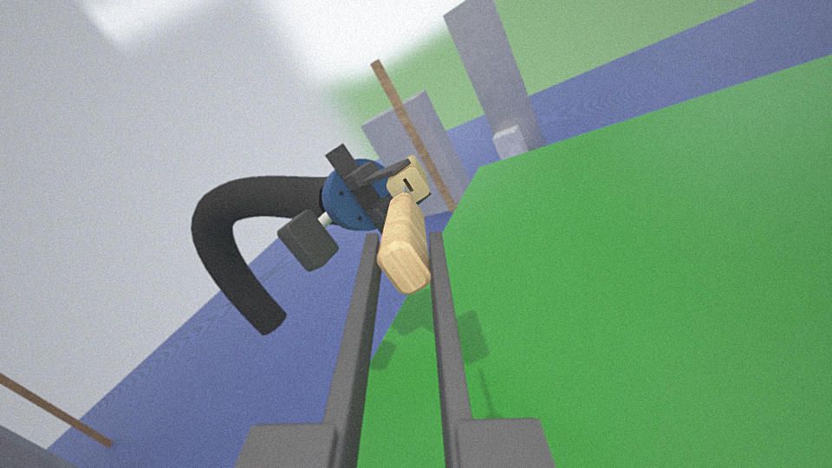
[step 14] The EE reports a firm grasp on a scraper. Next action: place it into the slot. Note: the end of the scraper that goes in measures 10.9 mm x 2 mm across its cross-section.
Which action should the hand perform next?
It's lined up and straight, so guide it straight in.

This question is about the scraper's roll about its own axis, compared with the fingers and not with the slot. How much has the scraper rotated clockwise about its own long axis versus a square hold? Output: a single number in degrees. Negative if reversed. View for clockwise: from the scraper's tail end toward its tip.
-31

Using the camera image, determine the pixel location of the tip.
(408, 189)

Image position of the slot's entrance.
(408, 185)

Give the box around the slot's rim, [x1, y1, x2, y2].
[402, 177, 413, 192]

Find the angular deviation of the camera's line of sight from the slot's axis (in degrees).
12°

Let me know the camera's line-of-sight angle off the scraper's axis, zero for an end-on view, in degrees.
13°

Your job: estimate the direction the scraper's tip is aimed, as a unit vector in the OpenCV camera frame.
[-0.01, -0.35, 0.94]

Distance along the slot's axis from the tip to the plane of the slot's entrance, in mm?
Hard to tell when looking along the axis: about 0 to 27 mm. A side view would help.

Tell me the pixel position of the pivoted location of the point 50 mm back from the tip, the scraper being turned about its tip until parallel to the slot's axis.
(407, 207)

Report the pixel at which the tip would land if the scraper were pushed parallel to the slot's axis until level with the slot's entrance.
(408, 185)

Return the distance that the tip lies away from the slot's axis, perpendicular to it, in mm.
0 mm

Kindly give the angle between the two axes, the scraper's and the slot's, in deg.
0°
